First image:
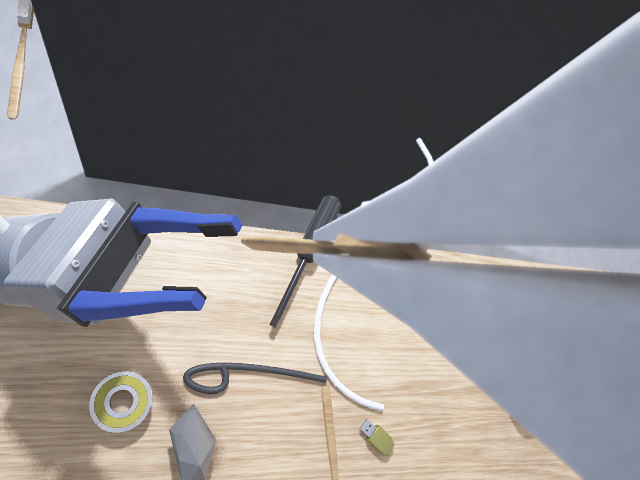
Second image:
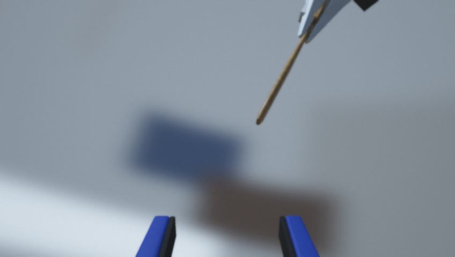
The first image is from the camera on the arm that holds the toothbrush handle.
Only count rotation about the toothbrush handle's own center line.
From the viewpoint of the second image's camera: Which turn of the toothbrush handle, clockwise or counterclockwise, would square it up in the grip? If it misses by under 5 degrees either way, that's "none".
clockwise
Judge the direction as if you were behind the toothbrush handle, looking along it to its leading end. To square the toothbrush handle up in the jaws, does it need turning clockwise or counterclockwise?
counterclockwise
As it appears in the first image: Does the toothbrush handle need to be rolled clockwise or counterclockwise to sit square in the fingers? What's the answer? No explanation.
counterclockwise
